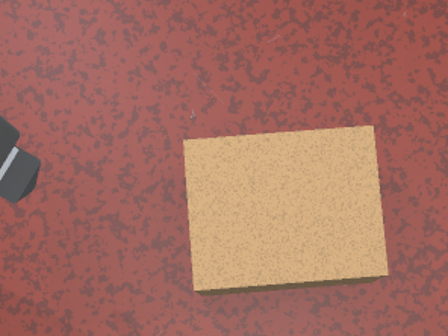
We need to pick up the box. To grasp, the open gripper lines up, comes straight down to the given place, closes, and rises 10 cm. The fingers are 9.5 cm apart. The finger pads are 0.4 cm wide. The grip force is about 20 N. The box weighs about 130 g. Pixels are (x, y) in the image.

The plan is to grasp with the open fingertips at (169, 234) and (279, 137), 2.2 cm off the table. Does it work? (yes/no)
no
